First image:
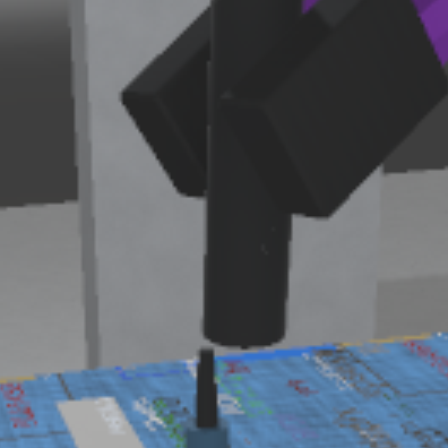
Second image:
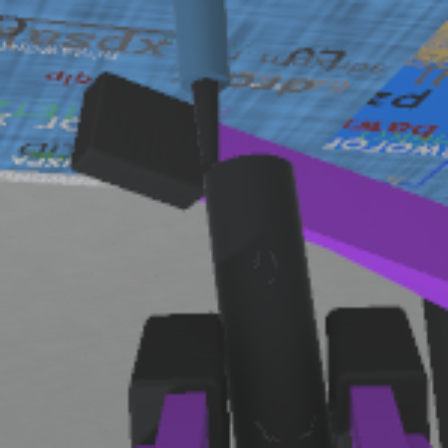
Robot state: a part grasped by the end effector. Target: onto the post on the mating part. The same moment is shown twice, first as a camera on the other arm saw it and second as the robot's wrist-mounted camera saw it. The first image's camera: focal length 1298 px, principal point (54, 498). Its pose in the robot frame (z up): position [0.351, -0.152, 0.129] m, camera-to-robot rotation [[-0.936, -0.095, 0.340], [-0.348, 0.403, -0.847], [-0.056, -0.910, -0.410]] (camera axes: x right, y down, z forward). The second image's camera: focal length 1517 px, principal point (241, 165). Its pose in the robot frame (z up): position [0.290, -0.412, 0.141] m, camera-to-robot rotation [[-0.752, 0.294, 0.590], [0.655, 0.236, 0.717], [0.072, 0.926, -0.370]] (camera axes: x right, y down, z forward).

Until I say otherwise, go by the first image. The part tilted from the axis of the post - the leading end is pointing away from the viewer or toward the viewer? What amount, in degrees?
away, 2°

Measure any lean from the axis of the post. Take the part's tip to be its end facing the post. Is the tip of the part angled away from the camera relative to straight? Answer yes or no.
yes

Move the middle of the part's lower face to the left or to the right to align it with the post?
left

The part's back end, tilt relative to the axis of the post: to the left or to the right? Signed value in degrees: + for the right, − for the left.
+2

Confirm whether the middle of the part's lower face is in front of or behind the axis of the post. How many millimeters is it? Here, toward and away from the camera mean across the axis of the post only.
in front, 1.6 mm

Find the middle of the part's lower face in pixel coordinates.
(243, 335)

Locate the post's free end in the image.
(206, 349)

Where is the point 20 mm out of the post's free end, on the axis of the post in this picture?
(204, 181)

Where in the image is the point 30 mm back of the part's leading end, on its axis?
(254, 70)

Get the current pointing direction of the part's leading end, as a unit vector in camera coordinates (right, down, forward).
[0.03, 0.89, 0.45]

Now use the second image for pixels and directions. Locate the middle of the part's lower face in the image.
(248, 171)

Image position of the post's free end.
(210, 164)

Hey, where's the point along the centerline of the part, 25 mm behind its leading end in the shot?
(278, 402)

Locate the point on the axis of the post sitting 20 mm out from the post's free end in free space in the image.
(223, 343)

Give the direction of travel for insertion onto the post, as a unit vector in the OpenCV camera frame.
[-0.07, -0.93, 0.37]

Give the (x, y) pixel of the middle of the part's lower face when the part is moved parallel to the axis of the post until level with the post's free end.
(246, 152)

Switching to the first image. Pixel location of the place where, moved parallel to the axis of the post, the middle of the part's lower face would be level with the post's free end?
(243, 353)

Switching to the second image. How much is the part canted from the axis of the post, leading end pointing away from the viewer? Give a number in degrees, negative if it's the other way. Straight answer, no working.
0

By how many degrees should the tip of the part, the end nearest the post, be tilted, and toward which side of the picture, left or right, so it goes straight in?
3° to the right

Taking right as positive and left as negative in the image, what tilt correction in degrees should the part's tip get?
3°
